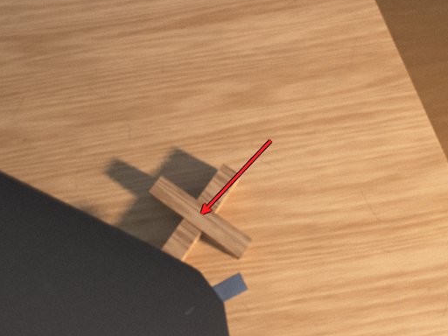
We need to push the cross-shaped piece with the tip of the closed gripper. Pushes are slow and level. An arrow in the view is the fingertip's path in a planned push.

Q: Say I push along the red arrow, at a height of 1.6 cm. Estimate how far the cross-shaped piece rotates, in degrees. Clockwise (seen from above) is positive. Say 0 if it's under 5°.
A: 0
